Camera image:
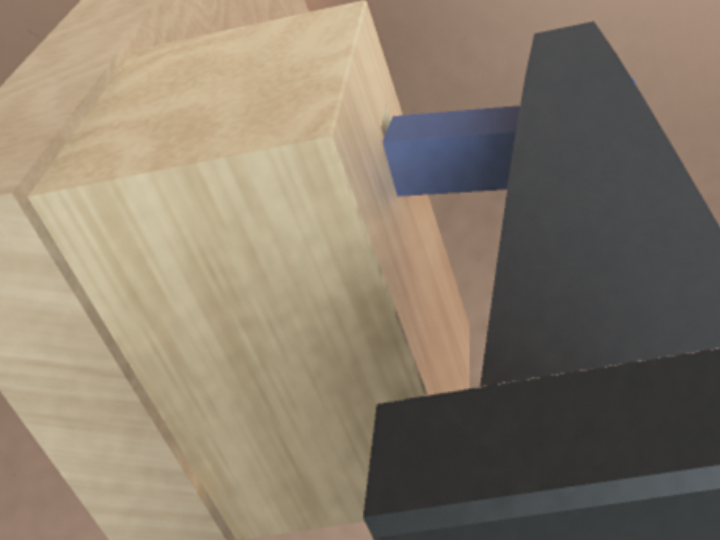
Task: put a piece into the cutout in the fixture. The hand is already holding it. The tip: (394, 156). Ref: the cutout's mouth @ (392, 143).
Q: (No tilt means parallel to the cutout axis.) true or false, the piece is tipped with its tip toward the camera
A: false
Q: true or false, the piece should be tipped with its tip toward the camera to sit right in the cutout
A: true
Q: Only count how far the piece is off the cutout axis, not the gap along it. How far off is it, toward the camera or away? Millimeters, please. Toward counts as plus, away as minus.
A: +4 mm
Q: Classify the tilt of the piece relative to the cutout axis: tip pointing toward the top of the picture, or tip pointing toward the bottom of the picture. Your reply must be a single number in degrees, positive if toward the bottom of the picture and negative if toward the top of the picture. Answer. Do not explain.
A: -7
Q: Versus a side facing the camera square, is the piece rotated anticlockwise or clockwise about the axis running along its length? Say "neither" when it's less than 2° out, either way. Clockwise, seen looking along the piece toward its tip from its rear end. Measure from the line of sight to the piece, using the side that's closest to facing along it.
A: anticlockwise
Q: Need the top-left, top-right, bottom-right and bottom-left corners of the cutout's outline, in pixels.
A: (385, 103), (402, 156), (399, 183), (381, 128)
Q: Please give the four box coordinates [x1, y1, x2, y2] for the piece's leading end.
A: [382, 116, 406, 196]
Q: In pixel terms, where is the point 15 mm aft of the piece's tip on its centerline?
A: (493, 149)
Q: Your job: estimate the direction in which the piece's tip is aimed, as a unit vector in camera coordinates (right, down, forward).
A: [-0.98, 0.07, 0.20]
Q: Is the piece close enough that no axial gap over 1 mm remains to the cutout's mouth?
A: yes
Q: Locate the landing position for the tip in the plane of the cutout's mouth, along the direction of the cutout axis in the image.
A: (389, 157)
